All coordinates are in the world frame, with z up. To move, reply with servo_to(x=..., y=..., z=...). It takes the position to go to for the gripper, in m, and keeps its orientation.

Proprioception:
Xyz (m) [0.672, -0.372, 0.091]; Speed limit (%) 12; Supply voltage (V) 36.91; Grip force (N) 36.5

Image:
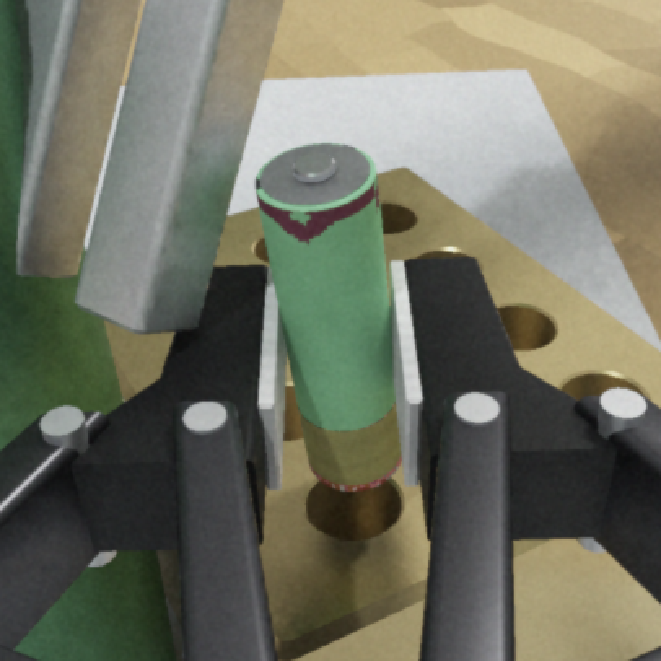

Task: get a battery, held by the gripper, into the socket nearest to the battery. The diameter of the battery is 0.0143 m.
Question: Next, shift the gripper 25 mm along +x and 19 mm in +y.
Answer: servo_to(x=0.697, y=-0.353, z=0.091)
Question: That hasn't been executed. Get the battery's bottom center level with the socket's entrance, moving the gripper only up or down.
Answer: servo_to(x=0.672, y=-0.372, z=0.082)
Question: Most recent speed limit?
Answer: 12%
